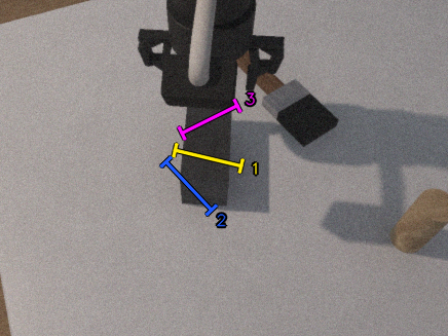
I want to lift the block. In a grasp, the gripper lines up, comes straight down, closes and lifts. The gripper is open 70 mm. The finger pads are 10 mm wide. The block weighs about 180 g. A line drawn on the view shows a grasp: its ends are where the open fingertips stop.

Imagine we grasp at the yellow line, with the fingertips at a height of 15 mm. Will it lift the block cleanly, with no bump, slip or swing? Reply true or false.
true
